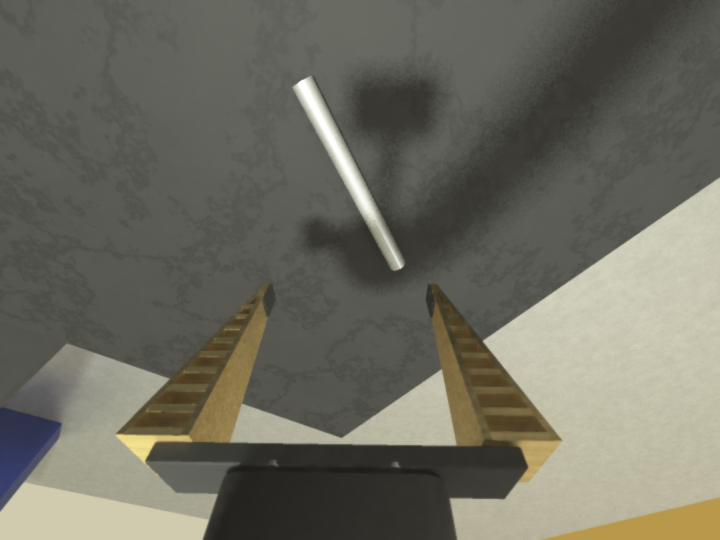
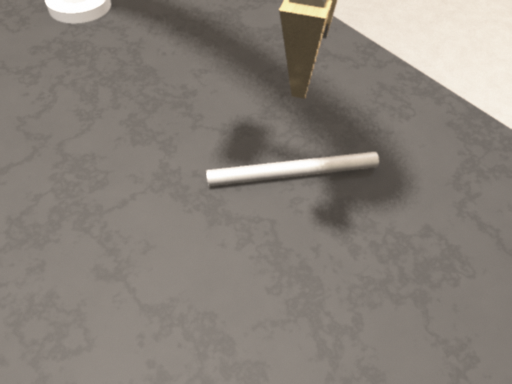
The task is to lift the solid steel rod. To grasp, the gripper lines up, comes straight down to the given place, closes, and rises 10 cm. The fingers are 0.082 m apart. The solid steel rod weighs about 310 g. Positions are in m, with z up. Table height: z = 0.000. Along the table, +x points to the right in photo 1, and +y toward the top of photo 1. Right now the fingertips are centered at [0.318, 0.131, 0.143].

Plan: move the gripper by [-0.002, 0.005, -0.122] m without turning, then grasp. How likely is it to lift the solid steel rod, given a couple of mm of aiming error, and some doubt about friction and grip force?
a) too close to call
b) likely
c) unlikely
c

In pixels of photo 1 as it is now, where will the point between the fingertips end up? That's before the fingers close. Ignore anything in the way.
[354, 194]

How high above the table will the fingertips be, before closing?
0.020 m
